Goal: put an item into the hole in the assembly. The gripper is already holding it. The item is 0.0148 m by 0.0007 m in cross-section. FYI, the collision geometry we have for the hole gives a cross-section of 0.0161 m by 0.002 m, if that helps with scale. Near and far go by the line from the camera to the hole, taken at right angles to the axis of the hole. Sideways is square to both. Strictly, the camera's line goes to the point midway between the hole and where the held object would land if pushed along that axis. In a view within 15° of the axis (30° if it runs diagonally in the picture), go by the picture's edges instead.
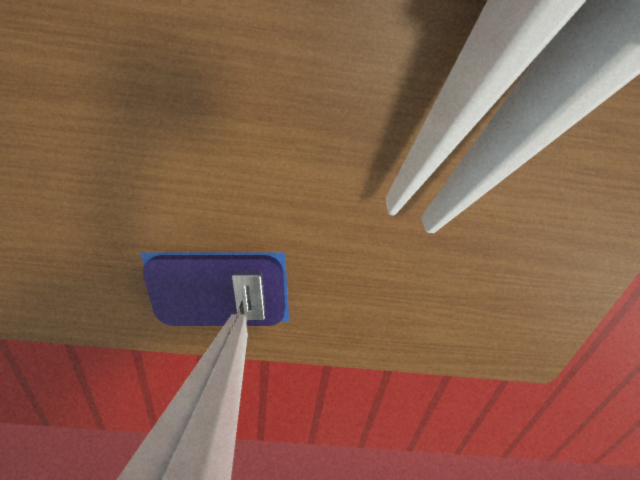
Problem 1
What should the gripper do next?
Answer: It's lined up and straight, so push it straight in.
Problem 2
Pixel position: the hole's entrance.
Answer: [248, 298]
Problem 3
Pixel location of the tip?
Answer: [245, 308]
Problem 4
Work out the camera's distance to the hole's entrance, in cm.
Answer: 17.5 cm
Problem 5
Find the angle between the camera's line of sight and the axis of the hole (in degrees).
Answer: 38 degrees
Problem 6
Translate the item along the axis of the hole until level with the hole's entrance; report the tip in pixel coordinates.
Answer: [248, 298]
